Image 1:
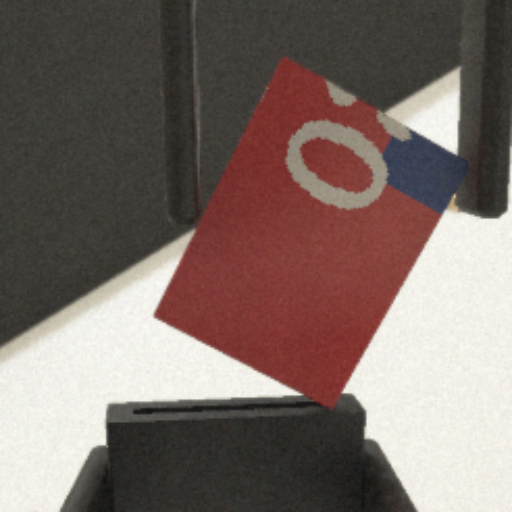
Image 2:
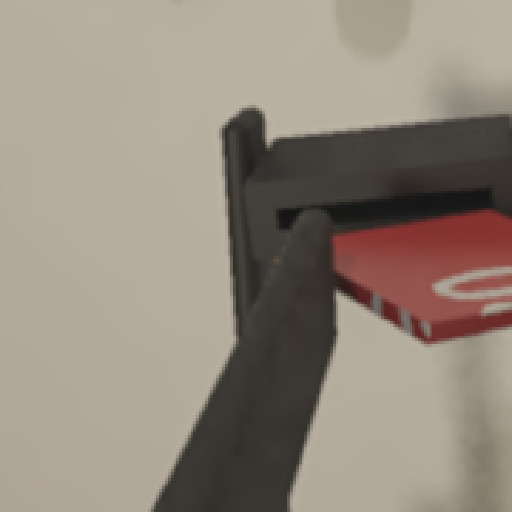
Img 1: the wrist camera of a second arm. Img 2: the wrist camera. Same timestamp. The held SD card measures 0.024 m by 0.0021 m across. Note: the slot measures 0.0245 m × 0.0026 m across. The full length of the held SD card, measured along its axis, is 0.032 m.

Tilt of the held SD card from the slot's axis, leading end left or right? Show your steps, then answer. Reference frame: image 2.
Leading end at (392, 235)
20 mm back along its center line: (481, 278)
If it were straight, that would be at (380, 295)
The difference has a component of 95.8 px right
At about 10.39 px/mm, that's 95.8 / 10.39 = 9.2 mm
Its back end leans asin(9.2 / 20) = 27° that way, so its leading end points left
Final answer: Left
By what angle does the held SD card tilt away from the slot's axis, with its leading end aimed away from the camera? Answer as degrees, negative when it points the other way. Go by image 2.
9
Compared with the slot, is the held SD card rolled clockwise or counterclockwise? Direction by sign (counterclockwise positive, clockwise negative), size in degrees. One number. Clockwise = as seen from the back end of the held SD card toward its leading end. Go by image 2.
-5
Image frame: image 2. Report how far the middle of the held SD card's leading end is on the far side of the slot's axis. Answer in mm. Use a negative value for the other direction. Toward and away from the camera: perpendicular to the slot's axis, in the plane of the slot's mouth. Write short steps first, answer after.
Image 2: leading end at (392, 235), slot at (384, 208)
Image 1: leading end at (243, 362), slot at (234, 407)
Let g be the gap along the axis, d the offset away from image 2's camera, and s the offset to the right in image 2
s ≈ 1.5 mm
In image 2 it looks 2.6 mm out along the axis: 0.27 g + 0.96 d - 0.02 s = 2.6
In image 1 it looks 5.3 mm out along the axis: 0.96 g - 0.26 d - 0.07 s = 5.3
Solving: g = 5.9 mm, d = 1.1 mm
Final answer: 1.1
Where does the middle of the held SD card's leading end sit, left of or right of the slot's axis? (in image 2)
Right
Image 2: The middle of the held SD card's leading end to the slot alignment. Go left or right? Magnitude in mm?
1.5 mm left
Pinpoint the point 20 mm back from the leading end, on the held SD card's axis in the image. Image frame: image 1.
(325, 209)
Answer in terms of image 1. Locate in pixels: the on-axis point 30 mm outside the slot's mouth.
(229, 149)
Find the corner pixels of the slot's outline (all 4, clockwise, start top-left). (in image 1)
(133, 408), (331, 400), (335, 406), (133, 414)
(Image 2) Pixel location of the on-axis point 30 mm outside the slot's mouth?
(364, 295)
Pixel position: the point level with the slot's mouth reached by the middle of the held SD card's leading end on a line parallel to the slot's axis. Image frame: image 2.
(395, 220)
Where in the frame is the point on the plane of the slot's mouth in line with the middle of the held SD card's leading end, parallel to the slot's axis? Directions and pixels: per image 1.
(243, 410)
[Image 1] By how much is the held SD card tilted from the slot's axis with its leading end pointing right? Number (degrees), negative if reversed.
-29
